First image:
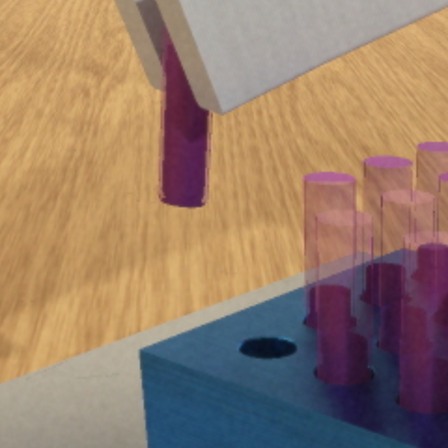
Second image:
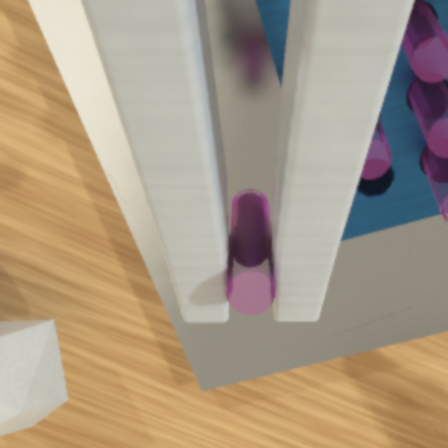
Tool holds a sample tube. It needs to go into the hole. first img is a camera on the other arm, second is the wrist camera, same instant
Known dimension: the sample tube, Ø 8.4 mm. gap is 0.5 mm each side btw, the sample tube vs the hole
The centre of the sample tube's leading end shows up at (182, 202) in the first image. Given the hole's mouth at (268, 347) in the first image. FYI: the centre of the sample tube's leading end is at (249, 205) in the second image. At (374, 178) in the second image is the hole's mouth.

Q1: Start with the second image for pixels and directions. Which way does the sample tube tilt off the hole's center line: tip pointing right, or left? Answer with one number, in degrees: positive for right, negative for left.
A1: -2

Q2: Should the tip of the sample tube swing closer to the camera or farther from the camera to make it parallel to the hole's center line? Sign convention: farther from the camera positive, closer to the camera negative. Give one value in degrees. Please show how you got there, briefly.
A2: Tip at (249, 205)
30 mm back along its center line: (250, 260)
If it were straight, that would be at (248, 276)
The difference has a component of 15.7 px closer to the camera
At about 4.61 px/mm, that's 15.7 / 4.61 = 3.4 mm
Its tail end leans asin(3.4 / 30) = 7° that way, so its tip points farther from the camera
Answer: -7

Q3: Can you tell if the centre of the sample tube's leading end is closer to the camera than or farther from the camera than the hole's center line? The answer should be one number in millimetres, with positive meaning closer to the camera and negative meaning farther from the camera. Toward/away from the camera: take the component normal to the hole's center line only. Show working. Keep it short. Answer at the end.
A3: The second image: tip at (249, 205), hole at (374, 178)
The first image: tip at (182, 202), hole at (268, 347)
Let g be the gap along the axis, d the offset away from the second image's camera, and s the offset to the right in the second image
s ≈ -28.6 mm
In the second image it looks -1.8 mm out along the axis: 0.43 g + 0.89 d + 0.15 s = -1.8
In the first image it looks 25.2 mm out along the axis: 0.93 g - 0.24 d - 0.29 s = 25.2
Solving: g = 16.8 mm, d = -5.3 mm
Answer: 5.3

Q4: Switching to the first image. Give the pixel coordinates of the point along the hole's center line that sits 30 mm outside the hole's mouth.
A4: (262, 162)

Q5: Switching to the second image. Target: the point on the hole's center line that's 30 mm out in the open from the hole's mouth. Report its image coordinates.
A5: (390, 239)

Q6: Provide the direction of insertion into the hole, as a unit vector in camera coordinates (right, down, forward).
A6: [-0.01, -0.59, 0.81]

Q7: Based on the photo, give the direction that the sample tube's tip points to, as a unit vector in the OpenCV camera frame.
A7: [-0.02, -0.49, 0.87]

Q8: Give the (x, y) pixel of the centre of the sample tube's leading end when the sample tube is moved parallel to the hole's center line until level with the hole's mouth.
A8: (250, 174)

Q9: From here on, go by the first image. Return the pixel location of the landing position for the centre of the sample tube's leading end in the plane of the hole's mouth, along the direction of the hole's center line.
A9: (189, 294)
